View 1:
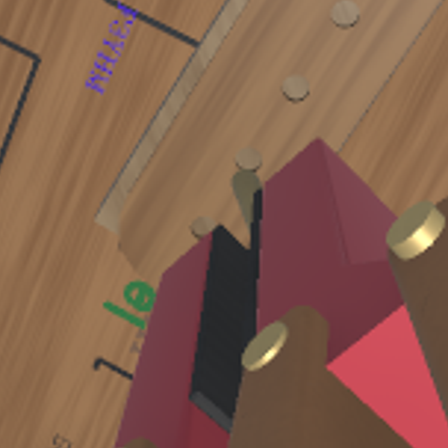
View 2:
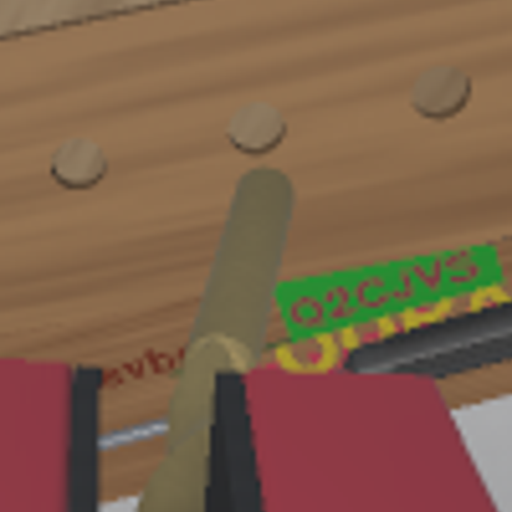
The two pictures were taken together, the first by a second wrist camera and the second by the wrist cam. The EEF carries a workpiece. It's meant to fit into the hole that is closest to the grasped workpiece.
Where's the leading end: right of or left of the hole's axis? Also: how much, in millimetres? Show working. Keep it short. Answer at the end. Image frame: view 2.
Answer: Leading end at [265, 192], hole at [257, 129]
Gap along the axis ≈ 11.2 mm
Pushed straight in, it lands at [252, 134]
Its miss has a component of 5.2 px left
Scale that way ≈ 12.51 px/mm
Offset = 5.2 / 12.51 = 0.4 mm
Answer: 0.4 mm left
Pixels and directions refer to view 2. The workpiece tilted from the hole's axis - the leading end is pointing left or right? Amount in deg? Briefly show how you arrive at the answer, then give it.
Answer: Leading end at [265, 192]
30 mm back along its center line: [211, 397]
If it were straight, that would be at [315, 413]
The difference has a component of 98.0 px left
At about 17.76 px/mm, that's 98.0 / 17.76 = 5.5 mm
Its back end leans asin(5.5 / 30) = 11° that way, so its leading end points right
Answer: 11 degrees right
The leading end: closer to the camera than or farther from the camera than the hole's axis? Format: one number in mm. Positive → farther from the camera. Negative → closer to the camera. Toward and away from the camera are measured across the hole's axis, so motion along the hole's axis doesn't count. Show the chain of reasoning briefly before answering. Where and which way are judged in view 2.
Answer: View 2: leading end at [265, 192], hole at [257, 129]
View 1: leading end at [244, 181], hole at [248, 160]
Let g be the gap along the axis, d the offset away from view 2's camera, and s the offset to the right in view 2
s ≈ -0.4 mm
In view 2 it looks 4.7 mm out along the axis: 0.39 g + 0.92 d = 4.7
In view 1 it looks 3.4 mm out along the axis: 0.35 g - 0.37 d + 0.86 s = 3.4
Solving: g = 11.1 mm, d = 0.4 mm
Answer: +0.4
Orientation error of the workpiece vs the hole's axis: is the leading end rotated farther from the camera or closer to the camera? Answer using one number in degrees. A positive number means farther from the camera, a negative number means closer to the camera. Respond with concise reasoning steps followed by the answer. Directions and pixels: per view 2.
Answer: Leading end at [265, 192]
30 mm back along its center line: [211, 397]
If it were straight, that would be at [315, 413]
The difference has a component of 31.1 px closer to the camera
At about 15.03 px/mm, that's 31.1 / 15.03 = 2.1 mm
Its back end leans asin(2.1 / 30) = 4° that way, so its leading end points farther from the camera
Answer: +4
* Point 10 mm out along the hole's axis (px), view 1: [246, 182]
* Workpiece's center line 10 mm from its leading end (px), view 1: [251, 198]
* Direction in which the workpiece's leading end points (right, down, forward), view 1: [-0.14, -0.28, 0.95]
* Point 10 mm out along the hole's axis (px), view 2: [268, 180]
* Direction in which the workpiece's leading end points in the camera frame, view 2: [0.23, -0.40, 0.89]
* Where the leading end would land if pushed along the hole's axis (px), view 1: [247, 157]
